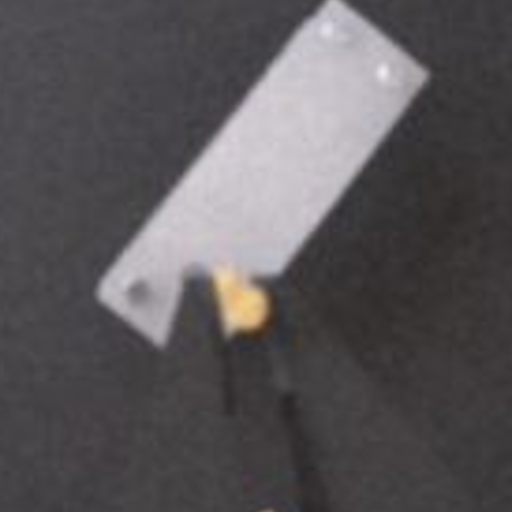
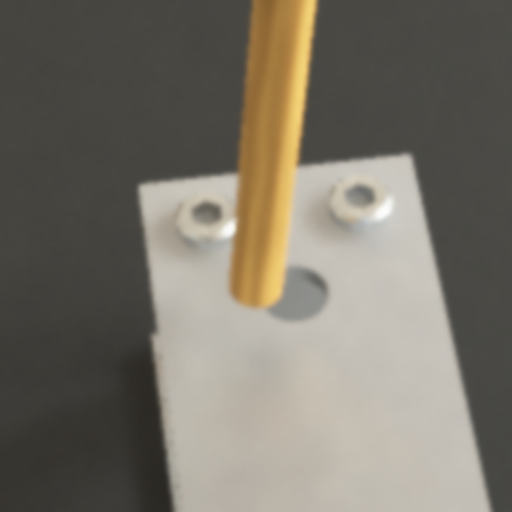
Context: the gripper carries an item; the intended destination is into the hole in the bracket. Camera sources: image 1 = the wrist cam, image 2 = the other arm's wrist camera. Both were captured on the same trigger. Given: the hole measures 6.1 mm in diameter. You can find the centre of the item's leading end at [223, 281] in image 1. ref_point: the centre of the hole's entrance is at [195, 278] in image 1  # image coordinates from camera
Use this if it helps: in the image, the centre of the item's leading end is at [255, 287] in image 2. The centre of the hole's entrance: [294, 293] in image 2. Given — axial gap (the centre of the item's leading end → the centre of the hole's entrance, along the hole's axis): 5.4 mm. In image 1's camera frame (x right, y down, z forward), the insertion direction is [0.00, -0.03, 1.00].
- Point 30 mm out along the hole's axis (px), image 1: [211, 294]
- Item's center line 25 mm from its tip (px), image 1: [229, 288]
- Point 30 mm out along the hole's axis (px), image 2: [291, 58]
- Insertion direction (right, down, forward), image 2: [-0.03, 0.63, 0.77]
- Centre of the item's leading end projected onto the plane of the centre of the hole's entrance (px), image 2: [256, 325]
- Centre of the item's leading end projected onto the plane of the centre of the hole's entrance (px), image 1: [219, 278]
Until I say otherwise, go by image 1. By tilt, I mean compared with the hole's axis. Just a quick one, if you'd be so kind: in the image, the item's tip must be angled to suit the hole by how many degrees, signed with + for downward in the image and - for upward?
-2°
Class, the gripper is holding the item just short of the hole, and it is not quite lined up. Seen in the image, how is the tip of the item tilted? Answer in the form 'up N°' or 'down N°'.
down 2°
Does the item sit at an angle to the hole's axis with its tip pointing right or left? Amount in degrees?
4° right
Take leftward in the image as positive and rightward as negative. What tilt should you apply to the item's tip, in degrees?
4°
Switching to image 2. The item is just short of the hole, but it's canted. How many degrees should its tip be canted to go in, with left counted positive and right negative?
-5°
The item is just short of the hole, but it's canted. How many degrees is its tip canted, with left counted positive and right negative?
+5°
